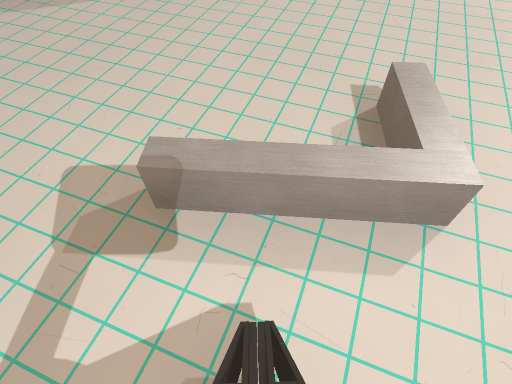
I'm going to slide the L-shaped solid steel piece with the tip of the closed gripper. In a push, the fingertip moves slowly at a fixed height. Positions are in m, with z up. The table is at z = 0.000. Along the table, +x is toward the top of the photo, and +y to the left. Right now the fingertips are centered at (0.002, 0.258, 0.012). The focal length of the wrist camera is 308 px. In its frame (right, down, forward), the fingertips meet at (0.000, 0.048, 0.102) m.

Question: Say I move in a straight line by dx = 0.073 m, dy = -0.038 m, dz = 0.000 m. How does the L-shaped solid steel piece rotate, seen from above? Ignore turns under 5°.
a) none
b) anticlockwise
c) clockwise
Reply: a

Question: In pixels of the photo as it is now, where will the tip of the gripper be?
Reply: (337, 170)

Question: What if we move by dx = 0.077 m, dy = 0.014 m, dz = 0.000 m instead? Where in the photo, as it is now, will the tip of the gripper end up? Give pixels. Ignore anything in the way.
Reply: (227, 165)
